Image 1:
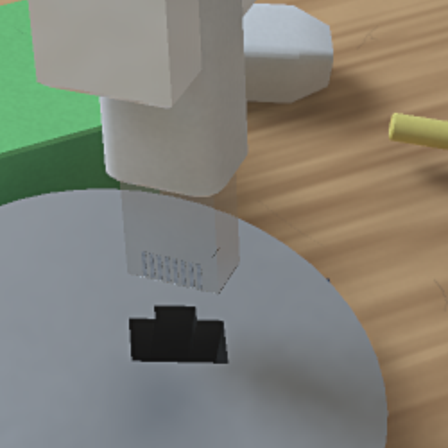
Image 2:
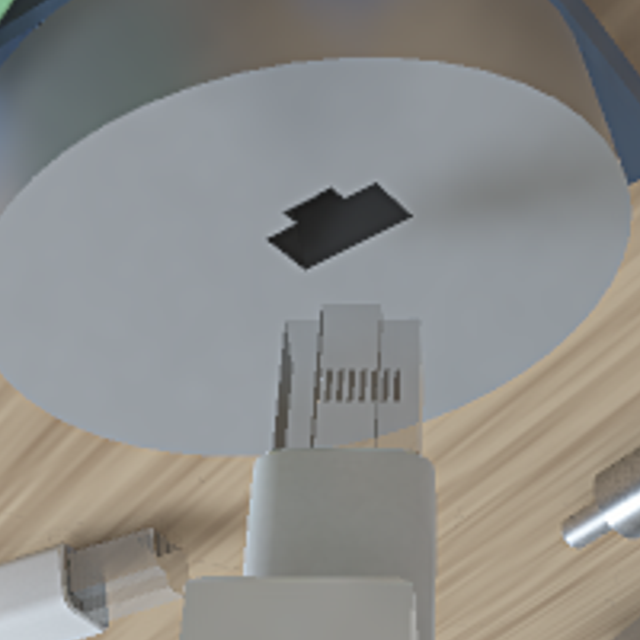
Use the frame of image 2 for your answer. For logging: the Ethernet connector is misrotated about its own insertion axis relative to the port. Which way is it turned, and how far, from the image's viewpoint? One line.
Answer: clockwise 28 degrees

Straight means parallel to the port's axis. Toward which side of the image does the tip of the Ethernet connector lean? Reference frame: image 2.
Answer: Right

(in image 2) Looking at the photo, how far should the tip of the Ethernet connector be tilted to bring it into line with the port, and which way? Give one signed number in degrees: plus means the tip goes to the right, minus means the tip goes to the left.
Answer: -12°

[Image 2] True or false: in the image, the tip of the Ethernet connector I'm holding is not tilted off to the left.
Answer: True

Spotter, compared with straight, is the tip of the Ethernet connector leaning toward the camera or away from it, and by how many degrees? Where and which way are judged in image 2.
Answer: Away from the camera, 7°

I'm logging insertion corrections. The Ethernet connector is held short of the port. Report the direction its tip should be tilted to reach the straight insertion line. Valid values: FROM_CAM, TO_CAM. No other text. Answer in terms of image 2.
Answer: TO_CAM

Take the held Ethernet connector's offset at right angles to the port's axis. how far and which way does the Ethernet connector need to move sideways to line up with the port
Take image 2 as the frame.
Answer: 1 mm right

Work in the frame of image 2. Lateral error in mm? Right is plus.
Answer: -1 mm

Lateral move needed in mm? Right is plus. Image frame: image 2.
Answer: 1 mm
